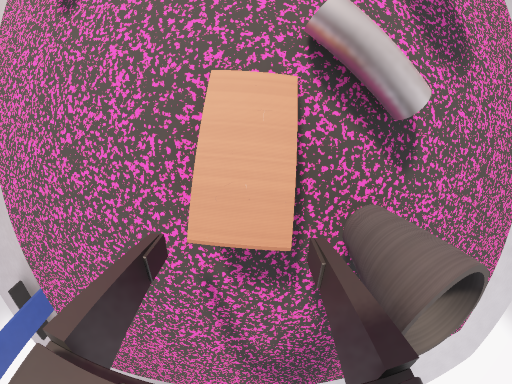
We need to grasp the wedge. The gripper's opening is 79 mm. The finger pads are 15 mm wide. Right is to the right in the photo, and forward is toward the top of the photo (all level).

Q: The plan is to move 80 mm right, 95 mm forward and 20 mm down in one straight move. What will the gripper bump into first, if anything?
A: The wedge

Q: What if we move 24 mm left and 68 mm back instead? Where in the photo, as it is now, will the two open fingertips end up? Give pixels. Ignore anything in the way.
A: (156, 318) and (261, 327)

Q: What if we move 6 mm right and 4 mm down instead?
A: (178, 242) and (317, 245)
